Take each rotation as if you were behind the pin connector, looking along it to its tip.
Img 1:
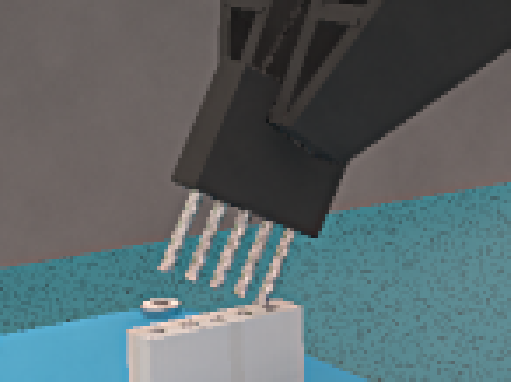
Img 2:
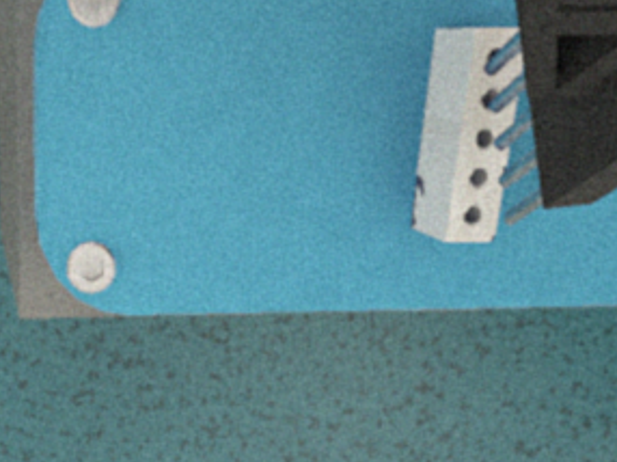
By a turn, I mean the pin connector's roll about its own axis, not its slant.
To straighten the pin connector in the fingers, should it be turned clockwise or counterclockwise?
Clockwise
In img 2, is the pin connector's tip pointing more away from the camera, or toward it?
Away
